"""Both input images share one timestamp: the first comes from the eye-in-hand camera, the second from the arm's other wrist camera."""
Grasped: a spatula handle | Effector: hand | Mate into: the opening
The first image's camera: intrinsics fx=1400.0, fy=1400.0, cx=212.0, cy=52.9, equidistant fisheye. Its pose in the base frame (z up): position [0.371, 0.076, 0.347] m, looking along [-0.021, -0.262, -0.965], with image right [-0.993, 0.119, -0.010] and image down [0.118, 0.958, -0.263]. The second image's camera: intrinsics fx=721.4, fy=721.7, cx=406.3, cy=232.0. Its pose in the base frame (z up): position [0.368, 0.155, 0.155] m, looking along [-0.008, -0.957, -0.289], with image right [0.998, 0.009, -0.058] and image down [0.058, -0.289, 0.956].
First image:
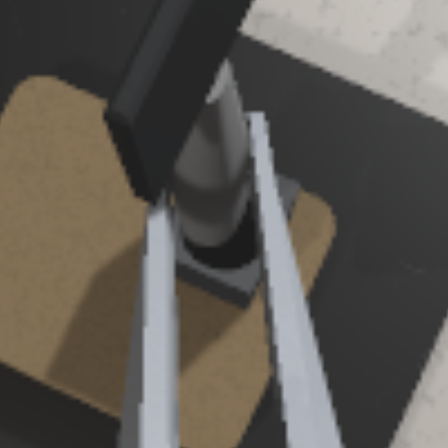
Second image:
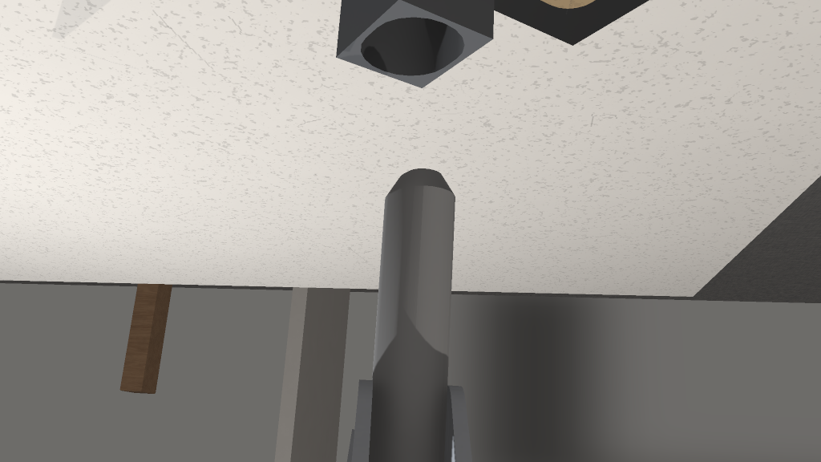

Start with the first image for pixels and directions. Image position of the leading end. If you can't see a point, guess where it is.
[213, 211]
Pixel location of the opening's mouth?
[228, 217]
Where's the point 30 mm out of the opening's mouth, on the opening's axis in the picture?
[229, 191]
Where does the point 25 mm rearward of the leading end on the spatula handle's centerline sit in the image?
[212, 186]
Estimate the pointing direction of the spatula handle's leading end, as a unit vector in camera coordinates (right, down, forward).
[0.01, 0.26, 0.96]
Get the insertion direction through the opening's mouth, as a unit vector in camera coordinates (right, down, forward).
[0.01, 0.26, 0.96]
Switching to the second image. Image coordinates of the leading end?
[420, 176]
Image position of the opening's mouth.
[411, 48]
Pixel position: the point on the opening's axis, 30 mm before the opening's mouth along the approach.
[402, 201]
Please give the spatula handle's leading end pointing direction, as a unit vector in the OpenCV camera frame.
[0.06, -0.96, 0.29]
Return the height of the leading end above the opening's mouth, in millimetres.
26.2
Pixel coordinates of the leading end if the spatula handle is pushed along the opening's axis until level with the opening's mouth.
[428, 42]
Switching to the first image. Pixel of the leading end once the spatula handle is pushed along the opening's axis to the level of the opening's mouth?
[214, 232]
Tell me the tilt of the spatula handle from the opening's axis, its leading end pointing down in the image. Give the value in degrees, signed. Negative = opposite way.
0
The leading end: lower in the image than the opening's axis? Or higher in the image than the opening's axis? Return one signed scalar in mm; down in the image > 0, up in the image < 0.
+2.8
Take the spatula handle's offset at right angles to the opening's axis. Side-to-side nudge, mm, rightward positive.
2.6 mm
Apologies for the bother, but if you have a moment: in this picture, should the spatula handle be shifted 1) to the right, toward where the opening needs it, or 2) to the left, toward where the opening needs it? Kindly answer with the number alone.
1
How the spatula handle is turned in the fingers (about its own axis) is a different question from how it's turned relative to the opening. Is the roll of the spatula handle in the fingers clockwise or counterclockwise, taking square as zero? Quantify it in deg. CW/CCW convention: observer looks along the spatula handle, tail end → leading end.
28° clockwise
